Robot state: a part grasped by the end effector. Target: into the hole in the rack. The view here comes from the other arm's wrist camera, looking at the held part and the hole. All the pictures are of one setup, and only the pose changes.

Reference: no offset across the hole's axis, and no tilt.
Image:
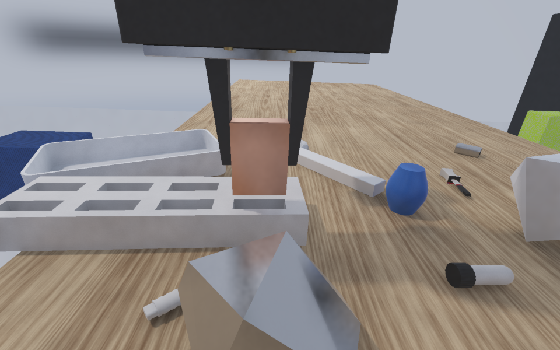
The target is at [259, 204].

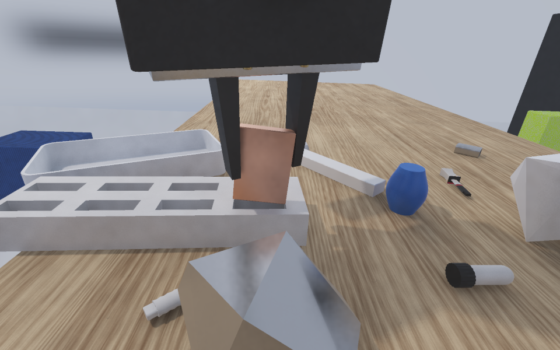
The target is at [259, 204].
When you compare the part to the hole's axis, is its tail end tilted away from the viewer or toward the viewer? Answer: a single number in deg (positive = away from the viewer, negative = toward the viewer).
+4
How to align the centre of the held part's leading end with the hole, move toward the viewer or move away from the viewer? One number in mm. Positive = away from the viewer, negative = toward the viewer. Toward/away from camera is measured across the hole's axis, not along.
0.0
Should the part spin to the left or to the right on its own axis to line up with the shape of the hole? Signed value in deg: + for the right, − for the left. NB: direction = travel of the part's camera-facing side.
+2
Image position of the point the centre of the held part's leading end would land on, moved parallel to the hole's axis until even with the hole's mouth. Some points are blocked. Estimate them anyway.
[259, 204]
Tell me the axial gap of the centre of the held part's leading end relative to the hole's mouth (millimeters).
4.9 mm

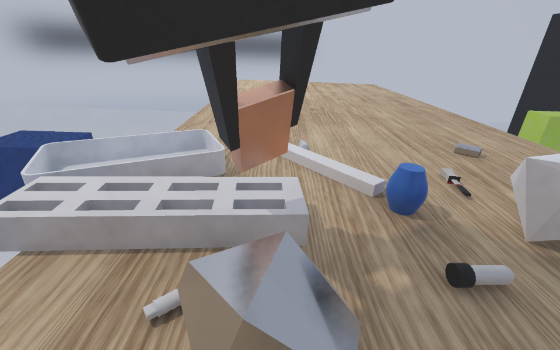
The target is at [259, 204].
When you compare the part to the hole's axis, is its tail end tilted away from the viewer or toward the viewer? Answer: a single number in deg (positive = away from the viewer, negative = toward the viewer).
-25
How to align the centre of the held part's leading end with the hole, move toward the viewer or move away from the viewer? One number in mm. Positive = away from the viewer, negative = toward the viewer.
-6.0
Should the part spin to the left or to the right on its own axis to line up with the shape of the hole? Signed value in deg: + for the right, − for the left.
-32
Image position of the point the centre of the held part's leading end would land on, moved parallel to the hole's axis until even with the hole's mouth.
[260, 199]
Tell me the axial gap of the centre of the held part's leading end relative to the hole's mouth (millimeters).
34.9 mm

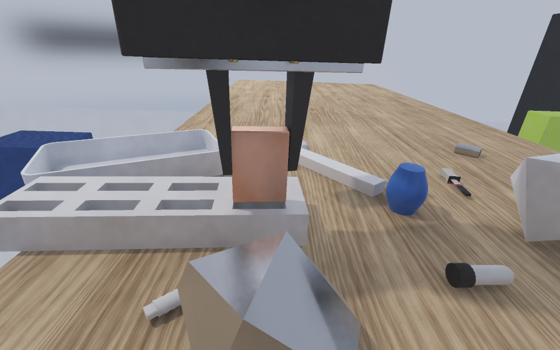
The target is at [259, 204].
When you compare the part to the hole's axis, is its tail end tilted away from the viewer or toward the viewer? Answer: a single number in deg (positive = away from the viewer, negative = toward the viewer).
0
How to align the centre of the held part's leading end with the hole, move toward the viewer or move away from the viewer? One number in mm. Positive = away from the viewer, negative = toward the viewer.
-0.1
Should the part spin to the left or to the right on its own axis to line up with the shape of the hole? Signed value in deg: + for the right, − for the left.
-1
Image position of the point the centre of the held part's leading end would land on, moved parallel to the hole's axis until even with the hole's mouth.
[259, 203]
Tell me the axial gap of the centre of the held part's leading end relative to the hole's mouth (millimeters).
4.9 mm

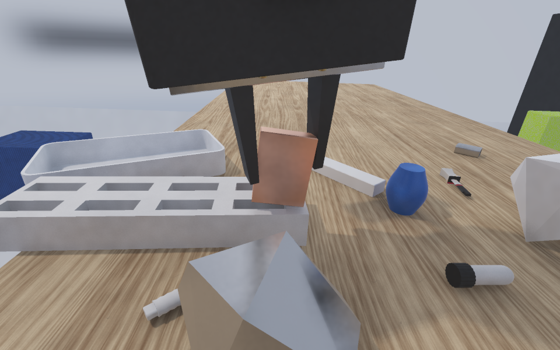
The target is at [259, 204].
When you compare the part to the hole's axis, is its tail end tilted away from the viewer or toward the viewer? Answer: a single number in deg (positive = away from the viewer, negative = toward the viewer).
+1
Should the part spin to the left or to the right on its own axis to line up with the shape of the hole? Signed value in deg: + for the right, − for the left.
0
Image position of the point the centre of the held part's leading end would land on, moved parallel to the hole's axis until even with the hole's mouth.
[277, 204]
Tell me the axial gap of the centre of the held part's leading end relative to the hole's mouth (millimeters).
3.4 mm

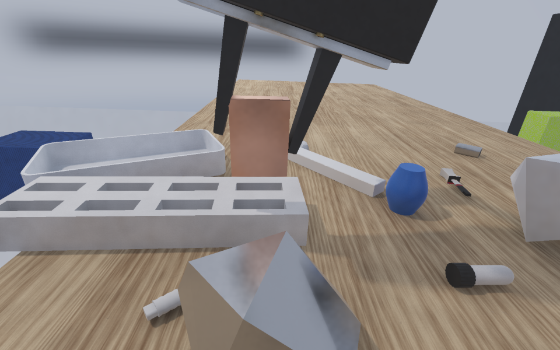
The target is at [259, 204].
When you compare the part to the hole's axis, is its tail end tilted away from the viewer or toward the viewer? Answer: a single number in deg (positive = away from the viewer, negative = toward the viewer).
0
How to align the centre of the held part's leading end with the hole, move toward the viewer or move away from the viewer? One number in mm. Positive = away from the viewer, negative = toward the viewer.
-0.4
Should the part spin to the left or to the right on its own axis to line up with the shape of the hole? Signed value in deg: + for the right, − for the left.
0
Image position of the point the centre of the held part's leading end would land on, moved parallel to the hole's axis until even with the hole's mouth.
[259, 203]
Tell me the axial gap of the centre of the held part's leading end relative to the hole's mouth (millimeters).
24.9 mm
